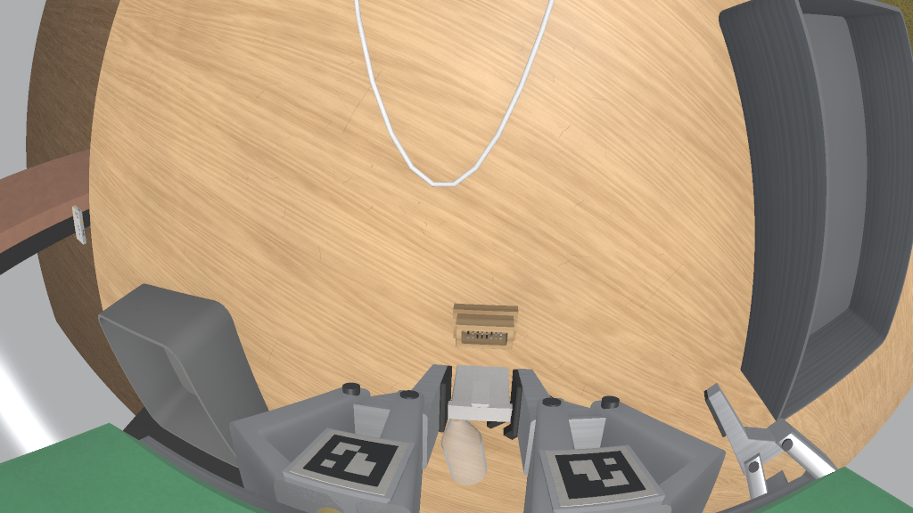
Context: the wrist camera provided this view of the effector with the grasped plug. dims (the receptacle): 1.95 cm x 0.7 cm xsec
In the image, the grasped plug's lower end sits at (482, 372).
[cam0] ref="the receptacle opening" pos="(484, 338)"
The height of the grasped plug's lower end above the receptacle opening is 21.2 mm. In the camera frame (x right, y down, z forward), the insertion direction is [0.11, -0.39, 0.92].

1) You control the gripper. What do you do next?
It's lined up and straight, so slide it straight in.
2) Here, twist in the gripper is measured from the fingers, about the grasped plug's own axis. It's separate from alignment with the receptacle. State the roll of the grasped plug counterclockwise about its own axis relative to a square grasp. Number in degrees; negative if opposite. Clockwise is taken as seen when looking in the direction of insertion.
0.0
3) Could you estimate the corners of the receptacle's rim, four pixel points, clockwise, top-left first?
(461, 330), (508, 332), (506, 345), (461, 343)
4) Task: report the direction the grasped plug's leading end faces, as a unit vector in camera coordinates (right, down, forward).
[0.11, -0.39, 0.92]
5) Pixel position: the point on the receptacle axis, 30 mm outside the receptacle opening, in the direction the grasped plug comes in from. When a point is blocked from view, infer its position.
(481, 388)
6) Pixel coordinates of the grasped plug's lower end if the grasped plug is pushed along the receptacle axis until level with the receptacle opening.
(484, 338)
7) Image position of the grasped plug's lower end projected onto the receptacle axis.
(482, 372)
